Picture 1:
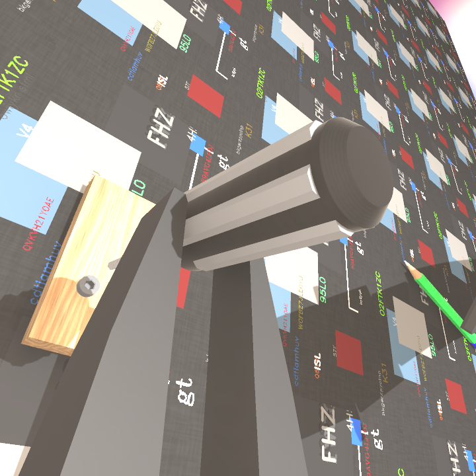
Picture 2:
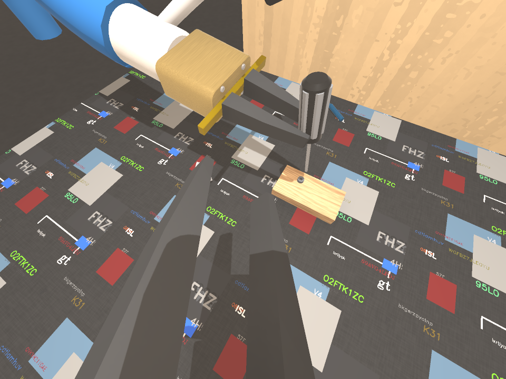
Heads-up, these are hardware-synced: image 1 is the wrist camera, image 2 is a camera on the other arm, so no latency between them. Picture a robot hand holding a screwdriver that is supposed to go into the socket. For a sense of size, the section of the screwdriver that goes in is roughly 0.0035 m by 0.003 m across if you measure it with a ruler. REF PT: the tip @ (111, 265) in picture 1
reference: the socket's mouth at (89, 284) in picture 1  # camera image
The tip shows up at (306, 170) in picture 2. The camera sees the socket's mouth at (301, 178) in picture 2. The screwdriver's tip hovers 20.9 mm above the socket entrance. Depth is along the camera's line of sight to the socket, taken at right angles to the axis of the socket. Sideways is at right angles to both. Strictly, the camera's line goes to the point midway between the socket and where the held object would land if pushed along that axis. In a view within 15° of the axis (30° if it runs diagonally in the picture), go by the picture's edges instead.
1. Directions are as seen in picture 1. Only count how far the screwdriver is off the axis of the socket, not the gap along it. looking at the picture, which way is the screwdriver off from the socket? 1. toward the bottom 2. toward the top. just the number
2
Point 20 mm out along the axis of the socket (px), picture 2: (304, 170)
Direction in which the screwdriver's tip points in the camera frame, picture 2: [0.17, 0.49, 0.86]

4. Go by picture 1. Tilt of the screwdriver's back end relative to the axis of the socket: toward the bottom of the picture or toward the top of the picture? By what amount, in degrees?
10° down

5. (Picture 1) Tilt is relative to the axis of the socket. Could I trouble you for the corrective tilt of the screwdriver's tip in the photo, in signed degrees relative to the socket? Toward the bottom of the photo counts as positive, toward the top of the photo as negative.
+10°
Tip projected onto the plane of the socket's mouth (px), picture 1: (92, 281)
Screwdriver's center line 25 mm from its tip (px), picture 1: (140, 254)

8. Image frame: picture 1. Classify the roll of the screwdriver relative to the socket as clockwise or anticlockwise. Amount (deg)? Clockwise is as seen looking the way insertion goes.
Can't tell exactly from this view: somewhere between 9° clockwise and 22° anticlockwise. I'd look again from closer, or from another side.
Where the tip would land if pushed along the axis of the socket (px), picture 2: (302, 179)
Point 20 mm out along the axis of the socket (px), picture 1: (107, 269)
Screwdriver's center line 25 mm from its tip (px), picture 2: (307, 157)
